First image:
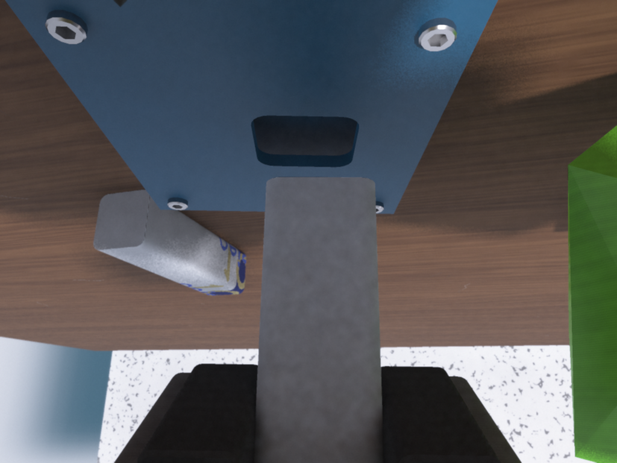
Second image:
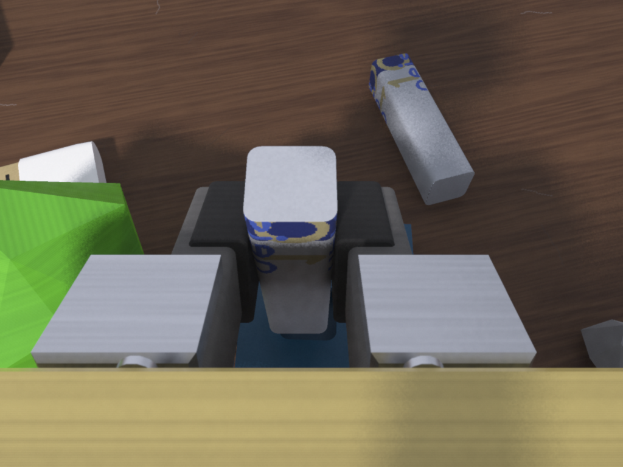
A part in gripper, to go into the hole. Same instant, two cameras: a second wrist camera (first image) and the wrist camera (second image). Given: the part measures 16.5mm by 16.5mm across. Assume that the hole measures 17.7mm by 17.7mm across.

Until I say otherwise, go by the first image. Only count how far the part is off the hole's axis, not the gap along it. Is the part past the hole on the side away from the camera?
No
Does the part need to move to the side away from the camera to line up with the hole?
Yes
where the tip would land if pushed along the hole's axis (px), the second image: (299, 319)
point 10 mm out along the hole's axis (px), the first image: (303, 196)
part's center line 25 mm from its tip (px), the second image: (296, 270)
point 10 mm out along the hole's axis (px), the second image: (308, 300)
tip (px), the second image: (298, 306)
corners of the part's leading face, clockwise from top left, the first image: (264, 176), (376, 177), (366, 216), (274, 216)
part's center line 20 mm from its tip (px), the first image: (319, 322)
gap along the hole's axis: 11.3 mm
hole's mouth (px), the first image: (304, 143)
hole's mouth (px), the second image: (308, 312)
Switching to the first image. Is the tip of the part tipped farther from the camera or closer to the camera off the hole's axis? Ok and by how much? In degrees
0 degrees
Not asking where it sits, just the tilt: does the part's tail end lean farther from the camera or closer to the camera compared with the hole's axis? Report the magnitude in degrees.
0 degrees
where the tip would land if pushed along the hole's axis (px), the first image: (320, 137)
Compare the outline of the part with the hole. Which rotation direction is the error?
Counterclockwise
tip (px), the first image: (320, 198)
